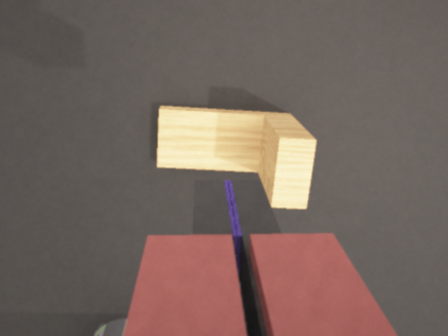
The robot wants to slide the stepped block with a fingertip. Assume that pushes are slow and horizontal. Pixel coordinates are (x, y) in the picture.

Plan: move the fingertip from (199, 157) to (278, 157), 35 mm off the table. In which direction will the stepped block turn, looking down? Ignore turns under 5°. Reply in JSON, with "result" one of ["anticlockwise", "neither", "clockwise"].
{"result": "neither"}
